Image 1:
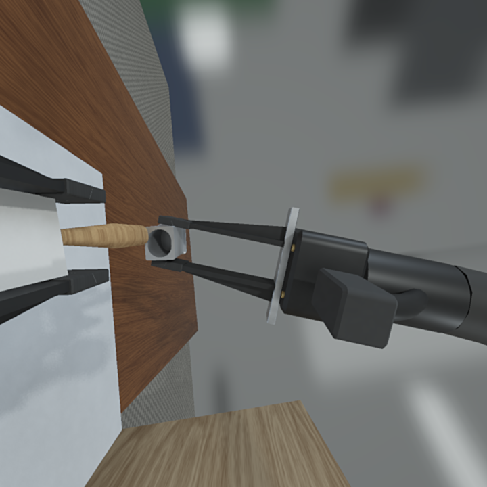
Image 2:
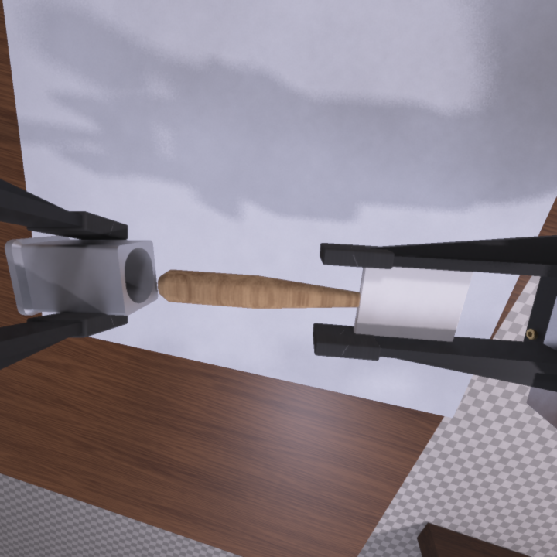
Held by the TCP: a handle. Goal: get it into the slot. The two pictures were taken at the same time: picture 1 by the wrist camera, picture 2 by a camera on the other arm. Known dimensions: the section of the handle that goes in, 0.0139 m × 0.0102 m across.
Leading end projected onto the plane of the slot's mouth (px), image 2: (157, 285)
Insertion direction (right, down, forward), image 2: [-0.99, -0.03, 0.11]
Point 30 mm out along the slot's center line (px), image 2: (217, 277)
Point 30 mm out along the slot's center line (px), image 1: (145, 248)
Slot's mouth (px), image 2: (140, 275)
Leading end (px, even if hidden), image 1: (143, 235)
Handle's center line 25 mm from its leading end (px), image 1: (127, 235)
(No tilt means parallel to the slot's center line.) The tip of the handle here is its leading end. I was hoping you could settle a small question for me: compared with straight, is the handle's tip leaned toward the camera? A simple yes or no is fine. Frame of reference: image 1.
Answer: Yes
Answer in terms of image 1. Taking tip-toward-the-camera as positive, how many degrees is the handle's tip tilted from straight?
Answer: 2 degrees
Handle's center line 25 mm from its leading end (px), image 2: (220, 289)
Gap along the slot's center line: 2 mm
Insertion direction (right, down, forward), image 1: [-0.06, -0.08, 0.99]
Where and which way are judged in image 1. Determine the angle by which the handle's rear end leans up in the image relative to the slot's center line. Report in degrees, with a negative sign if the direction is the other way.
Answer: 4
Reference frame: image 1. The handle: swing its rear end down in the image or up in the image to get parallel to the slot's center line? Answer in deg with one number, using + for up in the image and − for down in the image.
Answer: -4
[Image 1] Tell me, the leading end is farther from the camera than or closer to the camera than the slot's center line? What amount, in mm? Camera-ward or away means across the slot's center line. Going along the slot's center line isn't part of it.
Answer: 9 mm farther
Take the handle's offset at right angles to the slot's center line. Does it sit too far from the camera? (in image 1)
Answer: Yes.
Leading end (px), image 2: (161, 285)
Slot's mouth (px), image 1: (159, 243)
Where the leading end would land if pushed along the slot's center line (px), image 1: (144, 234)
